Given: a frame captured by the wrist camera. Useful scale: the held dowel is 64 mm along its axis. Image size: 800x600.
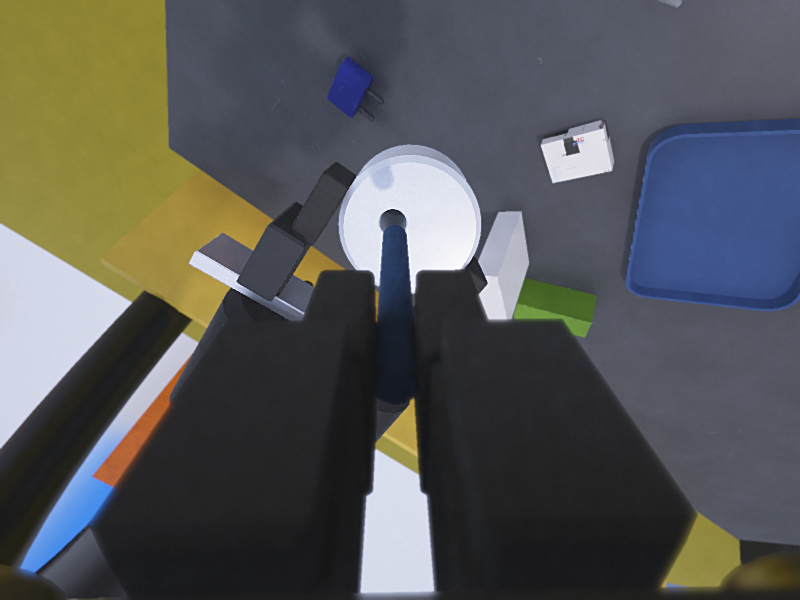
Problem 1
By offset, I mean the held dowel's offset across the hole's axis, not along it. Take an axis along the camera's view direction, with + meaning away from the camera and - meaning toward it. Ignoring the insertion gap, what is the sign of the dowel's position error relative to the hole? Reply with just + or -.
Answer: -
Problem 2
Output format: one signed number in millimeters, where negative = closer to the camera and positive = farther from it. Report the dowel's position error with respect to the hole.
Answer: -3.1
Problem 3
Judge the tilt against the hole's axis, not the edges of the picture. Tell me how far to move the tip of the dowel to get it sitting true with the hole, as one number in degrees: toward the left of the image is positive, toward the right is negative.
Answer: -3°
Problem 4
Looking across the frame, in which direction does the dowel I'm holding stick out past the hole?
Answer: To the right.
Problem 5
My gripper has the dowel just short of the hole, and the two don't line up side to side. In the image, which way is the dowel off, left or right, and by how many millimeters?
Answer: Right, 1.2 mm
